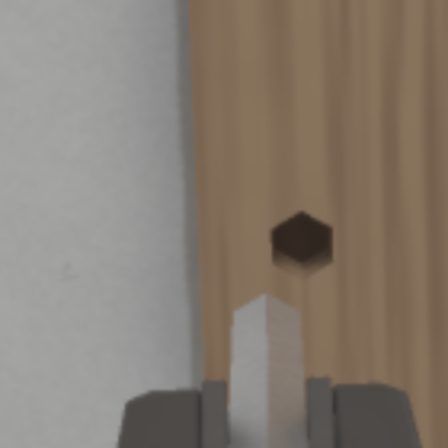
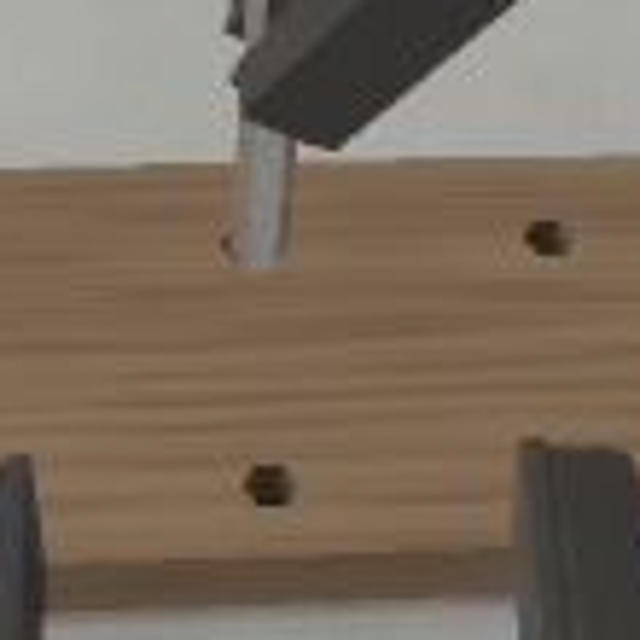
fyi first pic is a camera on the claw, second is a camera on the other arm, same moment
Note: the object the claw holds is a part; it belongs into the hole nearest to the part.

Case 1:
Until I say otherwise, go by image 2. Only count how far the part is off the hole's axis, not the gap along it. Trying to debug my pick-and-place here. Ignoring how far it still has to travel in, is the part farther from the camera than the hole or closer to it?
Closer
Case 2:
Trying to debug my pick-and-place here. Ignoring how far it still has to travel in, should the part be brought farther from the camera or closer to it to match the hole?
Farther
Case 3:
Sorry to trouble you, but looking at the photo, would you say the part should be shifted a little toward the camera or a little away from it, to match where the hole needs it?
away
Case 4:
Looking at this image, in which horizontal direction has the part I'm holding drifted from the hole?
To the left.
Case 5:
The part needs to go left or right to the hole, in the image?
Right
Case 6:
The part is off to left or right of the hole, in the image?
Left
